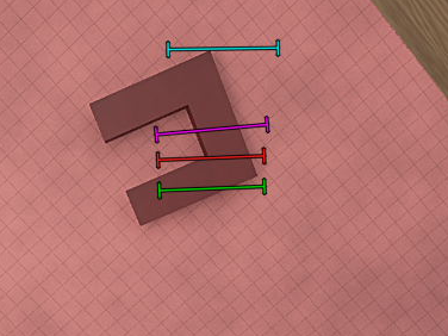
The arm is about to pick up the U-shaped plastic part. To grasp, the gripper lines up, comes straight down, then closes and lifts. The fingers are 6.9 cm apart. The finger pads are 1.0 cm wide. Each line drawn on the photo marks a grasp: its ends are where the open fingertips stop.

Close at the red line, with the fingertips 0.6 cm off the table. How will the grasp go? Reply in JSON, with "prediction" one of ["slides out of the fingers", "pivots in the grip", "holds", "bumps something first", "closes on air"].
{"prediction": "holds"}
